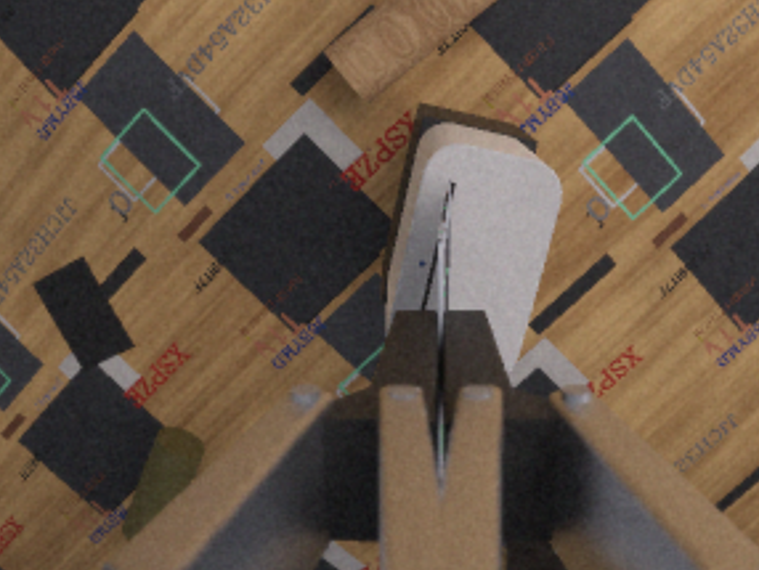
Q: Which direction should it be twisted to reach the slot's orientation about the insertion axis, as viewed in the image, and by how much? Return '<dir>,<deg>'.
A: clockwise,13
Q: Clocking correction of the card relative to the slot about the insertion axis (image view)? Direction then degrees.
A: CW 13 deg
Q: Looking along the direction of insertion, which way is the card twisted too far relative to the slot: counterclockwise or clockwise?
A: counterclockwise
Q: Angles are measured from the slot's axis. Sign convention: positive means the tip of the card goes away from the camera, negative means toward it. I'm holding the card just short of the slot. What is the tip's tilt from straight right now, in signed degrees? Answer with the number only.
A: 3
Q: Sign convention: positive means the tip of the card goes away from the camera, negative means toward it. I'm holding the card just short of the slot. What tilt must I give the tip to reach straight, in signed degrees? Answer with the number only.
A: -3
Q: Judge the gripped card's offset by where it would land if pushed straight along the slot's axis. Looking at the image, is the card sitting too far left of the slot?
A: No
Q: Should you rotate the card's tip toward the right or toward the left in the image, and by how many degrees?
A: Toward the left, 5°
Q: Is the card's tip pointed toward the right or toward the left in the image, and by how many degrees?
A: Toward the right, 5°
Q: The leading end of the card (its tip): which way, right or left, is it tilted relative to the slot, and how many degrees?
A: Right, 5°
